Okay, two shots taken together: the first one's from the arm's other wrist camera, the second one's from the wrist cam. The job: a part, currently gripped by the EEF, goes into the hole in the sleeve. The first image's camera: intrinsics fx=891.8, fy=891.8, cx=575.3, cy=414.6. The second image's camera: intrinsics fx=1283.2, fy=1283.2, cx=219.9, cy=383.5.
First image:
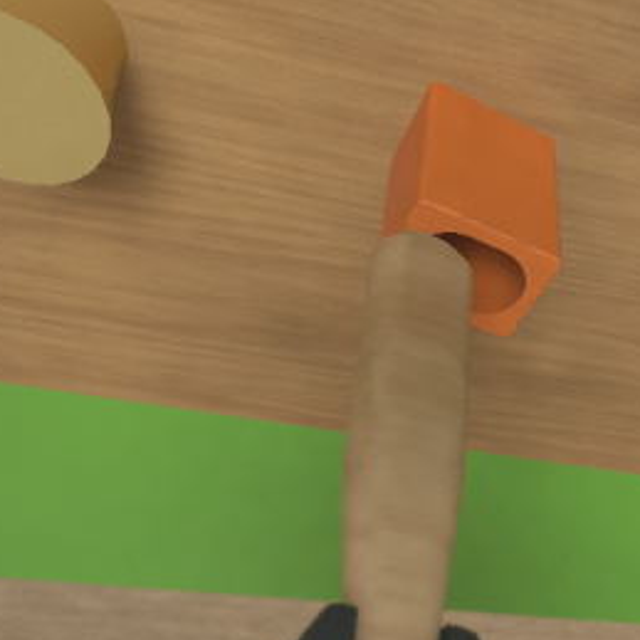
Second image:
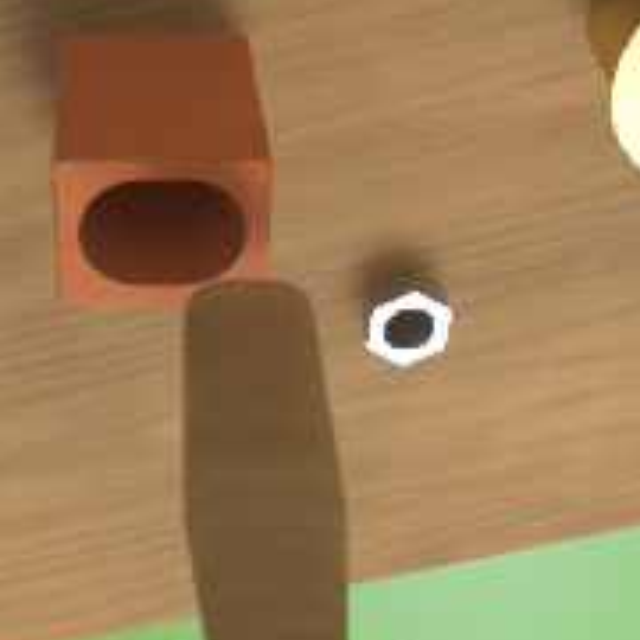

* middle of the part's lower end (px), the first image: (424, 248)
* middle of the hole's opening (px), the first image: (466, 275)
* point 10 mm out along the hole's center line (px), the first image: (464, 314)
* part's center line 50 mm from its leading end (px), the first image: (400, 522)
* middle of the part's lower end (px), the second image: (247, 301)
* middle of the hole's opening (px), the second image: (162, 234)
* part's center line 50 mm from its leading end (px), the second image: (270, 570)
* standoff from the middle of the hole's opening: 0.60 cm
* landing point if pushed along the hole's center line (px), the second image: (243, 274)
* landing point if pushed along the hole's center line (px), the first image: (426, 225)
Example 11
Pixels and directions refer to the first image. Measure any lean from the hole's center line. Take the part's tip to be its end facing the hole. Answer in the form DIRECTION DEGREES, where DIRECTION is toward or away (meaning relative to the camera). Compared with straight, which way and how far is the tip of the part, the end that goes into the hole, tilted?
toward 5
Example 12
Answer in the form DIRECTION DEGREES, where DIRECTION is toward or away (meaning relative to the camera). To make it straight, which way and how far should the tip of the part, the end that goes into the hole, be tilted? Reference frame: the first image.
away 5
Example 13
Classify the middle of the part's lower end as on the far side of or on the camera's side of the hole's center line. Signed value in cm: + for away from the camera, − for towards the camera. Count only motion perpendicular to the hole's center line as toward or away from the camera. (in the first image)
-0.96
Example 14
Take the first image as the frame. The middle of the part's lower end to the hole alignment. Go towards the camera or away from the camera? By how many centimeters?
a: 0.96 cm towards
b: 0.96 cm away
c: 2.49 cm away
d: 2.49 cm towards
b
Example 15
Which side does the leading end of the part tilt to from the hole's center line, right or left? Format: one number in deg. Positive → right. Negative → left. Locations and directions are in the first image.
0
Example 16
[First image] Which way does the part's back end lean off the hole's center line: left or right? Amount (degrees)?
0°
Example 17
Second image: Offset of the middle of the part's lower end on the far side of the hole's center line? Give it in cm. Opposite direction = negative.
0.72
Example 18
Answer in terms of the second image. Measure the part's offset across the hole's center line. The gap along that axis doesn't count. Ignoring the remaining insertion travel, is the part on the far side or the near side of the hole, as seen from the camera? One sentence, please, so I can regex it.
It is on the far side.
